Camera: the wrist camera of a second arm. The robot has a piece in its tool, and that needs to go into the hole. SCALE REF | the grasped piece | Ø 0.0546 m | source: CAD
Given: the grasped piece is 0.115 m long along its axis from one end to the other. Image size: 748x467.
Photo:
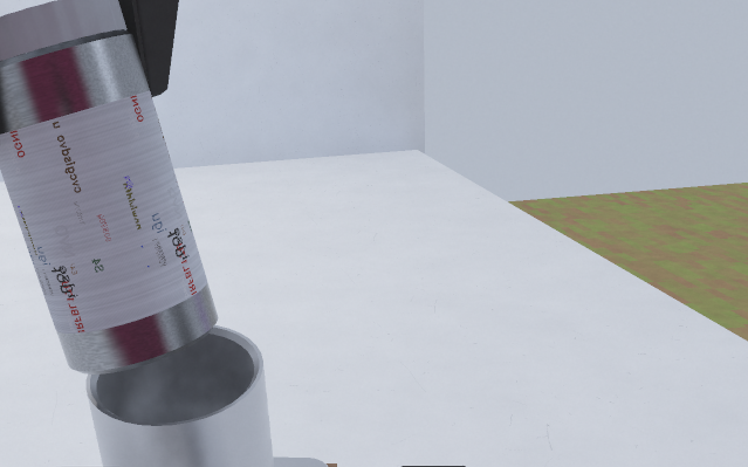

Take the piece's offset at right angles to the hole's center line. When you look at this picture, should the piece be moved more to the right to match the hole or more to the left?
right
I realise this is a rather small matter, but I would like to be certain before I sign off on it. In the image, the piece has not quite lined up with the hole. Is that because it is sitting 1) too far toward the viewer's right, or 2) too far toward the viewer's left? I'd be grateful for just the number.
2
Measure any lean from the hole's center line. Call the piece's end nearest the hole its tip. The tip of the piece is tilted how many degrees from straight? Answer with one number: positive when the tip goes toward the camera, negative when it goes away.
+16°
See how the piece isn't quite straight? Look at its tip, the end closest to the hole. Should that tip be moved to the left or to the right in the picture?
Left
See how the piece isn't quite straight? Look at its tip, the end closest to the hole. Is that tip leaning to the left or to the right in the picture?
Right
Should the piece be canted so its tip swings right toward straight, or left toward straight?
Left
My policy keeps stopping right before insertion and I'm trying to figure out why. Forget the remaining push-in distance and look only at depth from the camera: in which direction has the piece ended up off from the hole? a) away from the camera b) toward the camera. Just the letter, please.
b
